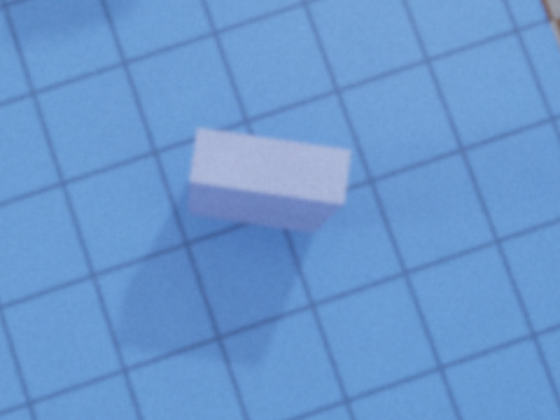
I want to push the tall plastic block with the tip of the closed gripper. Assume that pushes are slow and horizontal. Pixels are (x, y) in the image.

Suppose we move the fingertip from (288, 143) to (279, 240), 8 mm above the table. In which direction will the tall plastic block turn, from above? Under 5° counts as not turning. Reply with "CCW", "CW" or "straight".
CW
